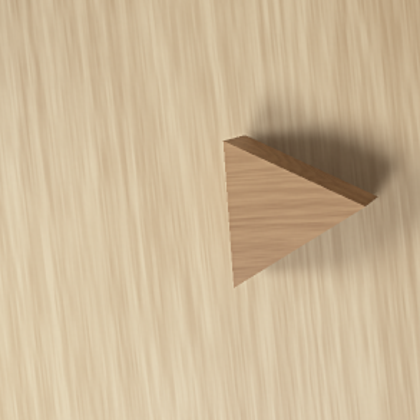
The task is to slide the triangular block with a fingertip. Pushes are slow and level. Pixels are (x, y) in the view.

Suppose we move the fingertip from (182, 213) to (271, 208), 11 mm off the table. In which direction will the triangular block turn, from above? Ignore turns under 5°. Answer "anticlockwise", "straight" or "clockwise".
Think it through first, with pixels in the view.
In the view, it goes mostly right.
The center of mass is at (283, 206).
The push's line passes through the center of mass.
Pushing right, through the center of mass, slides it with almost no turn.
Answer: straight
